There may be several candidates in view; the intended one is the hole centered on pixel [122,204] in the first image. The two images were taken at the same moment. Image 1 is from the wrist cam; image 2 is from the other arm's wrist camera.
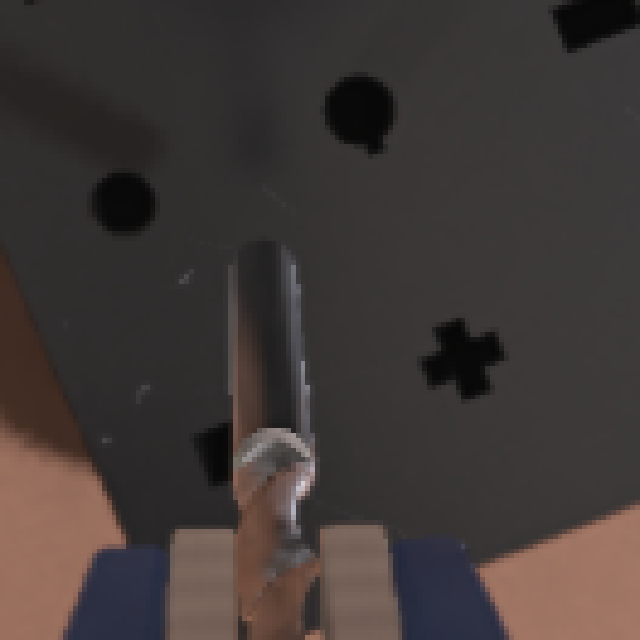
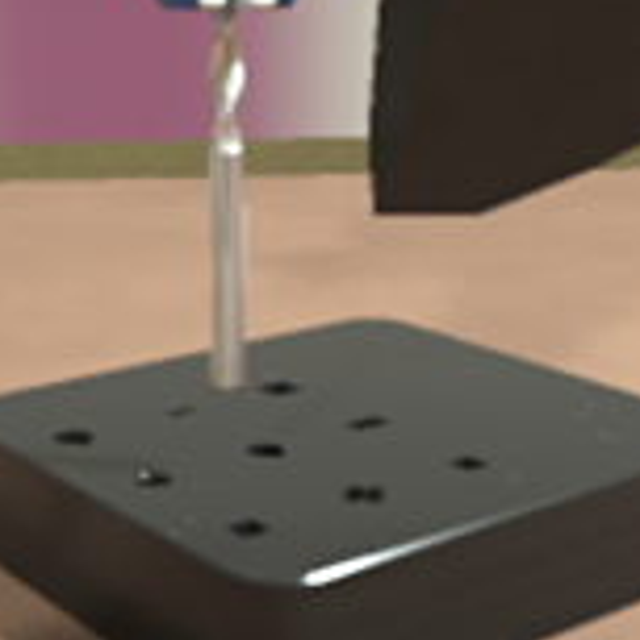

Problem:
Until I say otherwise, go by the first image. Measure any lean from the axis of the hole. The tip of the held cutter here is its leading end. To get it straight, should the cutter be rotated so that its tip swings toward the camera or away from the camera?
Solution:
Toward the camera
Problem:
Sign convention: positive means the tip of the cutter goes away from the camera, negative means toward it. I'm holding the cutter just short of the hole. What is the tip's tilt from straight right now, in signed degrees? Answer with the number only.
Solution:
3
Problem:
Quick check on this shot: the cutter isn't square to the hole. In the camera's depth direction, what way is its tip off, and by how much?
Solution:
Away from the camera, 3°
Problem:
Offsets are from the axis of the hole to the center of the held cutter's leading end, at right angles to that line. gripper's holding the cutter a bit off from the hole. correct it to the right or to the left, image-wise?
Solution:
to the left
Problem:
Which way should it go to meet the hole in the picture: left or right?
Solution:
Left
